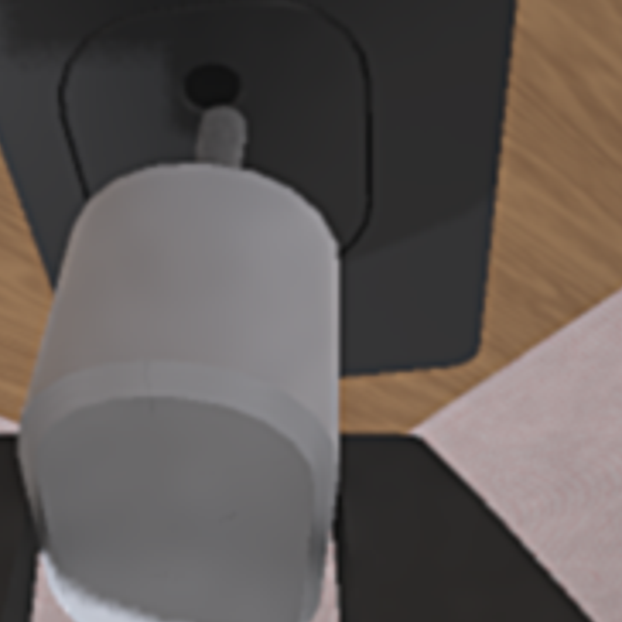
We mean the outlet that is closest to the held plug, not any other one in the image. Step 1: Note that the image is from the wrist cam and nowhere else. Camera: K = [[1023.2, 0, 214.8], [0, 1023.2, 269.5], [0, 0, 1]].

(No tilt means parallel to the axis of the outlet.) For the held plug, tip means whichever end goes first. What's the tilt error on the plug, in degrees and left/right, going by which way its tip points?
6° right

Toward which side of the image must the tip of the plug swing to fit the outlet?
Left

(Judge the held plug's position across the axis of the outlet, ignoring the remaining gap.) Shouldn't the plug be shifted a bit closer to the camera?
Yes

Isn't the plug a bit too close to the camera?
No

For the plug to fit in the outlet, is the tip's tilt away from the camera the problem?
Yes

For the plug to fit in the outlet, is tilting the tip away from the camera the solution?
No

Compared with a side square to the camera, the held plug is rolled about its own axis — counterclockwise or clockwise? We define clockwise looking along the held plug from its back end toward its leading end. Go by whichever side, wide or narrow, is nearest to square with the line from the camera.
counterclockwise

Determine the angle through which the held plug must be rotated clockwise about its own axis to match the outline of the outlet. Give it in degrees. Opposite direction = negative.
-7

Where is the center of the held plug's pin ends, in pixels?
[223, 196]

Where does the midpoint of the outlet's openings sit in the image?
[223, 161]

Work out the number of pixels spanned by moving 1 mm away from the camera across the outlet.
7.2

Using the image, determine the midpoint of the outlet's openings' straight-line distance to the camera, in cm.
10.8 cm

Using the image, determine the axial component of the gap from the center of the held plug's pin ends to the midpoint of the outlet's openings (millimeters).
3 mm

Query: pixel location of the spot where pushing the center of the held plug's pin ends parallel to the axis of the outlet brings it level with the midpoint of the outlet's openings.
[222, 178]
